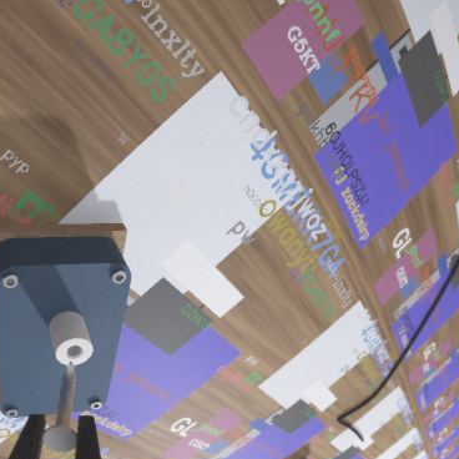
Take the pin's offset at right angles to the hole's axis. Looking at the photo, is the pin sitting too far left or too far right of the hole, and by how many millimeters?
Too far left, 2 mm

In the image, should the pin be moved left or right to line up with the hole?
Right

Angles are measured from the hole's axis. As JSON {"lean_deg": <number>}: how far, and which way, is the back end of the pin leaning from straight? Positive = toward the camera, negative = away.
{"lean_deg": 17}

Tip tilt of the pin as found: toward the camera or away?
As found, the tip is tilted 17° away from the camera.

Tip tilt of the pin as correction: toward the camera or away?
As correction, the tip should be tilted 17° toward the camera.

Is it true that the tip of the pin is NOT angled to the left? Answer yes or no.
yes

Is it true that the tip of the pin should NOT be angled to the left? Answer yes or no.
no

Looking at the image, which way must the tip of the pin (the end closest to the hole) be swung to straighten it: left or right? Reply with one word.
left
